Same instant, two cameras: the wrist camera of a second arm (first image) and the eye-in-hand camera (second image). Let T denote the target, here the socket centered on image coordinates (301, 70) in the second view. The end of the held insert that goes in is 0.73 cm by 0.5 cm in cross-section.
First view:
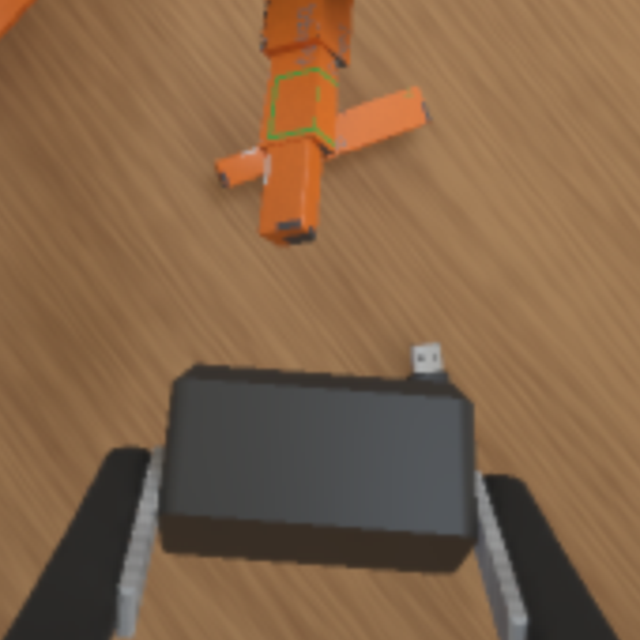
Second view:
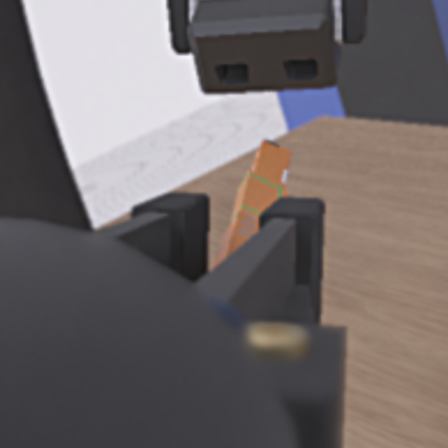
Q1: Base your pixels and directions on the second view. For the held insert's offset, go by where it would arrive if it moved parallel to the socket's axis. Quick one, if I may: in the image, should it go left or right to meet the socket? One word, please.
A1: right
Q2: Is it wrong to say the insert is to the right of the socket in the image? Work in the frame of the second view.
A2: Yes
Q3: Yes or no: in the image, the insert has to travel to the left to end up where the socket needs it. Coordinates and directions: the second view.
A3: No
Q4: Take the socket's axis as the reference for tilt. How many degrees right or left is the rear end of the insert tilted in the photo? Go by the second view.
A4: 1.5° left.
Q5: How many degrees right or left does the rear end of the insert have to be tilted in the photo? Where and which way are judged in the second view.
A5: 1.5° right.
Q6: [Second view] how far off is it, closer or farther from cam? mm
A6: farther, 8 mm
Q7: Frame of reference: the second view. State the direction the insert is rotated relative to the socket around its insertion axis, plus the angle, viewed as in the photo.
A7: clockwise, 34.5°
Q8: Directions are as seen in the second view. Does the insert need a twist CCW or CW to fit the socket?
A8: It needs a 34.5° twist CCW.
